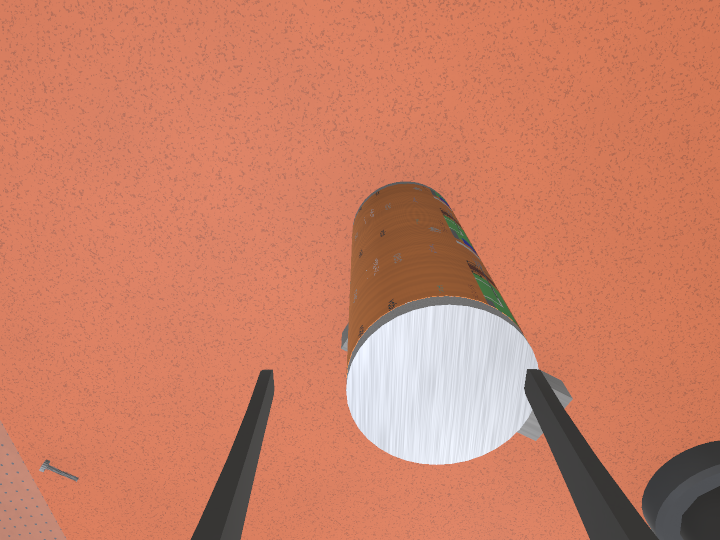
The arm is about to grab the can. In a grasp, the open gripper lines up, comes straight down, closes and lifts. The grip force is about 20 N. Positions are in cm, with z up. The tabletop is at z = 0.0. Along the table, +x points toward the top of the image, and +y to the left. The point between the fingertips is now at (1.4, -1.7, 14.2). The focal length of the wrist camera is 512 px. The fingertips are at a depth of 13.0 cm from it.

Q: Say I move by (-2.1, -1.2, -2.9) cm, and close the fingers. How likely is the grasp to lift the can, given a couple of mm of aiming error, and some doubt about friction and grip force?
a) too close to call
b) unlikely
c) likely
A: c

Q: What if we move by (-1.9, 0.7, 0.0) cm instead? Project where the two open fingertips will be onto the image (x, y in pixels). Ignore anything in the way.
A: (253, 439) and (491, 439)

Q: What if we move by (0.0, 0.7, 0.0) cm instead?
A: (246, 379) and (497, 378)
